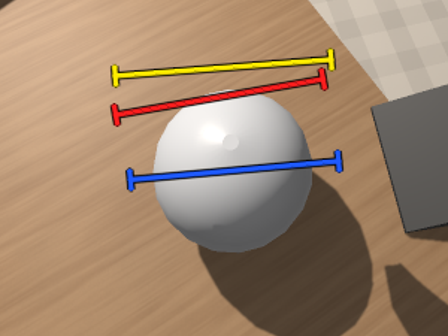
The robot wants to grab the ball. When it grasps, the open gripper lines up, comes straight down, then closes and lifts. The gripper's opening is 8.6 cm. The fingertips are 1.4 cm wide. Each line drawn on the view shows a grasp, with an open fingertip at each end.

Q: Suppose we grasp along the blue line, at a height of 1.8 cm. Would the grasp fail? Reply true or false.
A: false
